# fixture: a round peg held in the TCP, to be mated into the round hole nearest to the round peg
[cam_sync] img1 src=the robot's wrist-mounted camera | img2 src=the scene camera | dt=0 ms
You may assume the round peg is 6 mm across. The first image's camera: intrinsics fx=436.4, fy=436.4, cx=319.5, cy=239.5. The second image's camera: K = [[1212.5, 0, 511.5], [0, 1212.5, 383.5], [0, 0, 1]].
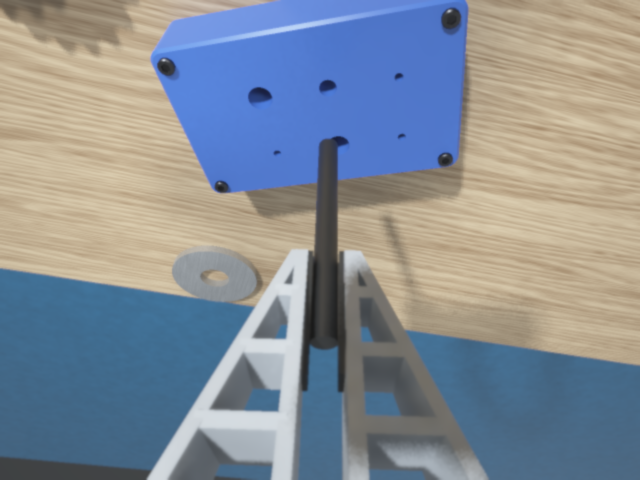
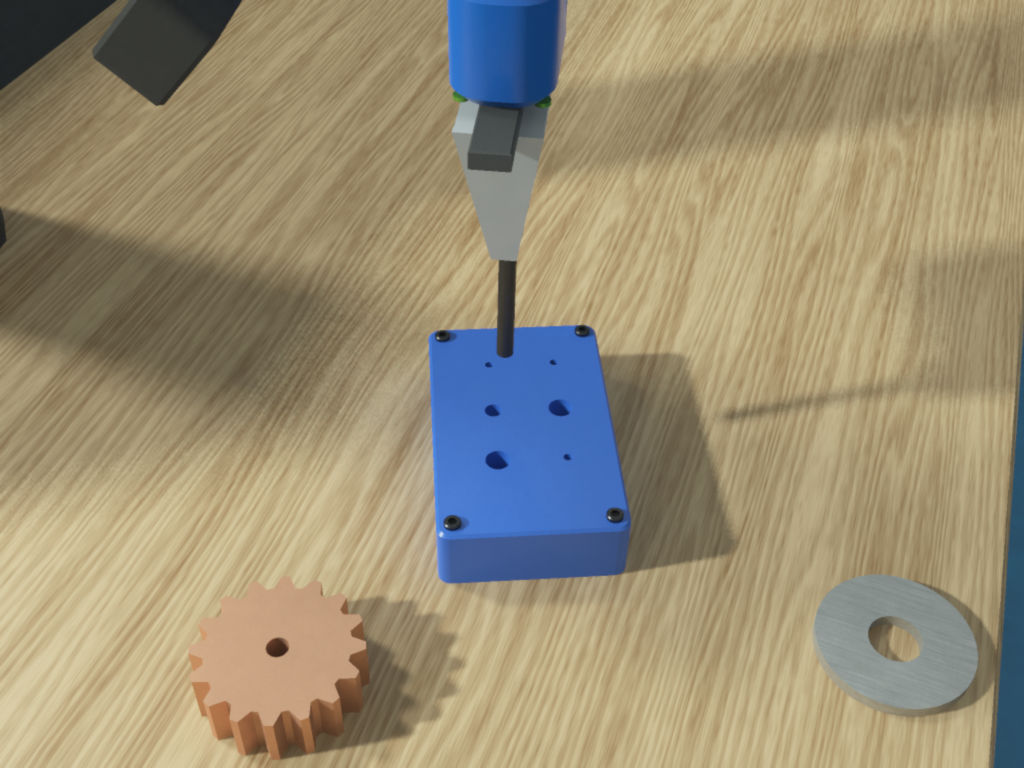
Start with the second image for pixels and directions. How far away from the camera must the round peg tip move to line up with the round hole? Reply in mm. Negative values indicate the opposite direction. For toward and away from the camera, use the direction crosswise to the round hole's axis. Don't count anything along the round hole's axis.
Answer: -0.2
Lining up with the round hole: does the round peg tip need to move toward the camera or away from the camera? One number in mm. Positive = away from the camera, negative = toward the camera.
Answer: -0.2
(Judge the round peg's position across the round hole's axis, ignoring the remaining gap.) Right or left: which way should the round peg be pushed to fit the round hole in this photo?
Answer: It should be pushed to the left.
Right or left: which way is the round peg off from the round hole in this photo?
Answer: It's off to the right.
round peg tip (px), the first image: (328, 146)
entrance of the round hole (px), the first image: (327, 88)
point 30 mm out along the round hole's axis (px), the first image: (326, 138)
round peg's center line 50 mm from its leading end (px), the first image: (325, 273)
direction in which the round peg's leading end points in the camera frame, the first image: [0.03, -0.75, 0.66]
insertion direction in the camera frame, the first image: [0.03, -0.75, 0.67]
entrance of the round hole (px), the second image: (493, 410)
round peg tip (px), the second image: (504, 352)
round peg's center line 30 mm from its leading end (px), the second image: (506, 285)
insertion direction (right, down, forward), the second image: [-0.02, 0.72, 0.69]
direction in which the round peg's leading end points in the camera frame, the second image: [-0.03, 0.73, 0.69]
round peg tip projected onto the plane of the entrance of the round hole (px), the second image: (503, 410)
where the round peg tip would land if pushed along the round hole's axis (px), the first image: (329, 98)
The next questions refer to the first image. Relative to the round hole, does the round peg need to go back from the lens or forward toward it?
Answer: Forward toward the lens, 3.8 mm.
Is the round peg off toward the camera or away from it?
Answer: away
